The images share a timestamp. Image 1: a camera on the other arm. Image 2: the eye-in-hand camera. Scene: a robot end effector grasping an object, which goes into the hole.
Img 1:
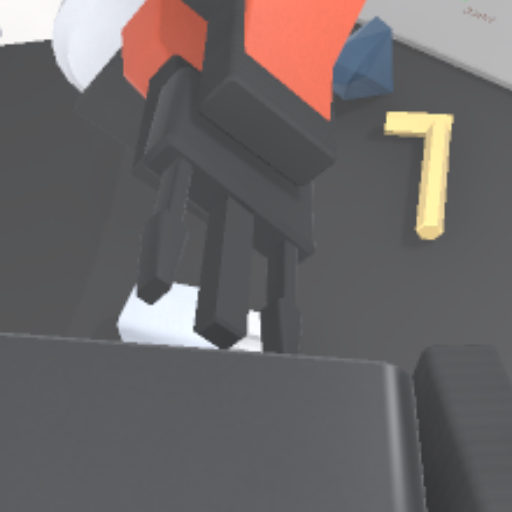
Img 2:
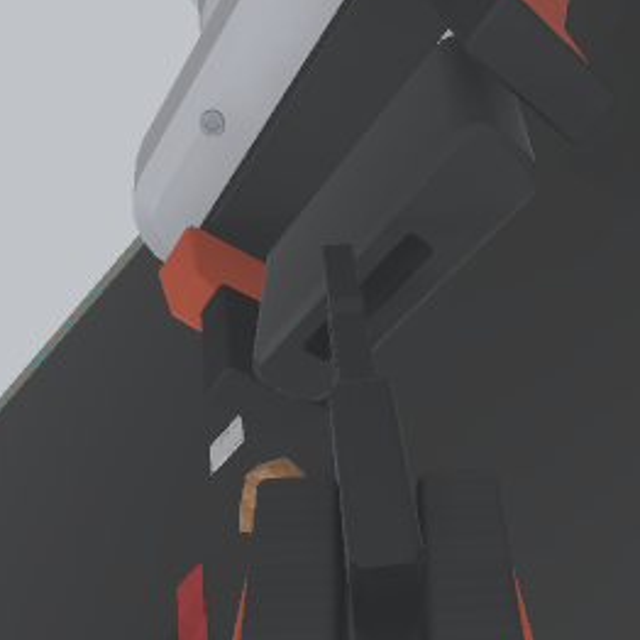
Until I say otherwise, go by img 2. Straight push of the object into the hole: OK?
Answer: Not yet. Tilt the object's tail end 7° left and 5° to the near side, pivoting on its tip. Roll it 39° clockwise, as seen from its tail end. Shift the object 3.3 mm right and 1.0 mm to the far side. Then guide it straight in.

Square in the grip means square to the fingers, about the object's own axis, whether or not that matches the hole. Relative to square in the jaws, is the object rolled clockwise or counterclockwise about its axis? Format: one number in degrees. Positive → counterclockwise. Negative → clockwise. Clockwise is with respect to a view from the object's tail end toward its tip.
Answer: 0
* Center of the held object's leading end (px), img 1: (219, 336)
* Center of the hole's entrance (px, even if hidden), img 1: (207, 373)
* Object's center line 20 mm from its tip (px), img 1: (229, 234)
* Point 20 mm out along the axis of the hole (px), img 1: (219, 250)
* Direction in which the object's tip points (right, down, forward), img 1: [-0.09, 0.70, -0.71]
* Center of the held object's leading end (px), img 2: (341, 309)
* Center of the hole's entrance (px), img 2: (364, 301)
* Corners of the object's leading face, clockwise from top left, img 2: (321, 246), (352, 243), (358, 362), (331, 365)
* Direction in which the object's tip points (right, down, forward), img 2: [-0.15, -0.80, 0.58]
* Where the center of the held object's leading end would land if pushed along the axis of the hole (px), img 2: (341, 295)
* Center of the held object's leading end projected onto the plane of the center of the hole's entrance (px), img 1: (217, 358)
